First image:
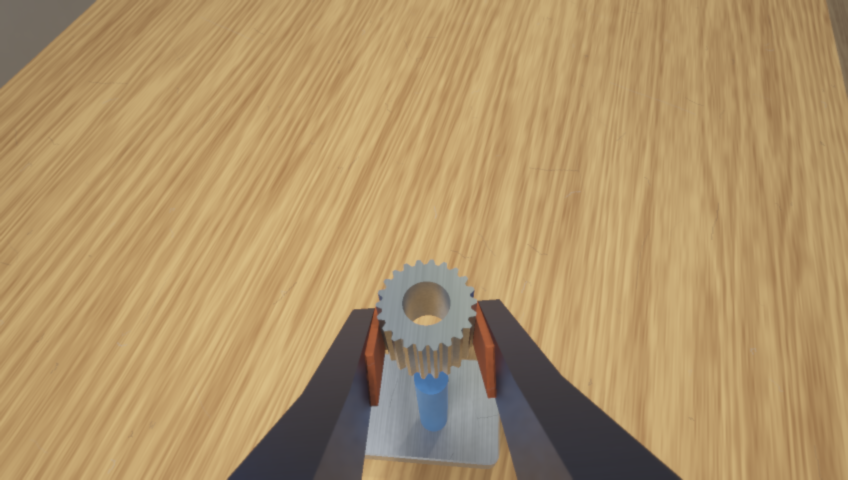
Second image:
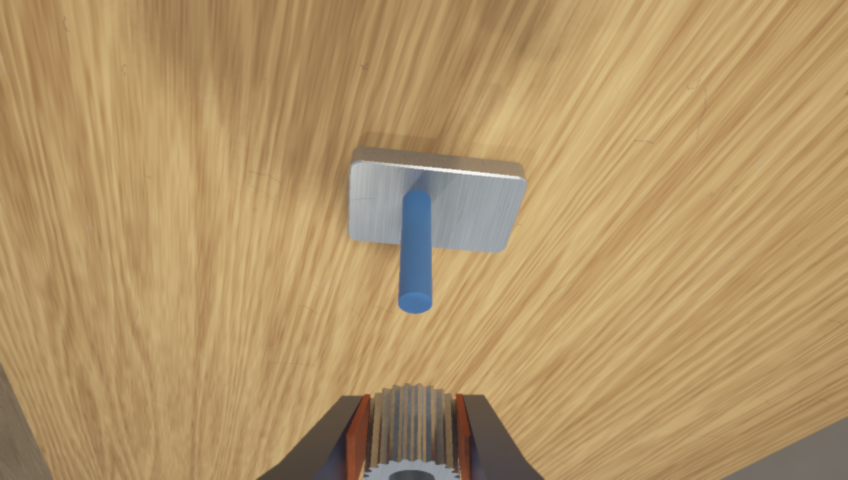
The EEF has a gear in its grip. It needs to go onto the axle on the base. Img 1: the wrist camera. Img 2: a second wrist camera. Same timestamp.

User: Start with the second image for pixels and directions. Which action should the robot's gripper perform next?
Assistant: It's lined up and straight, so push it straight on.
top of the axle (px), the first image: (431, 377)
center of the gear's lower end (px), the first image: (428, 335)
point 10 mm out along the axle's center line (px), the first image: (430, 368)
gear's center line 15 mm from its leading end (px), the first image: (427, 314)
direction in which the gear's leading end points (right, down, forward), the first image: [0.03, 0.55, 0.84]
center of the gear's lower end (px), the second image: (413, 405)
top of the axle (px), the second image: (415, 303)
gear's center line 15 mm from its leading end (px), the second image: (412, 452)
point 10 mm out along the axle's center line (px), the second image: (414, 325)
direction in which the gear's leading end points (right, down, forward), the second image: [0.00, -0.71, 0.71]
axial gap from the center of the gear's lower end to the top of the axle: 40.4 mm
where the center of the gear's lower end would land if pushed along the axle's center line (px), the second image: (414, 303)
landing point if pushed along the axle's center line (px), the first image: (431, 377)
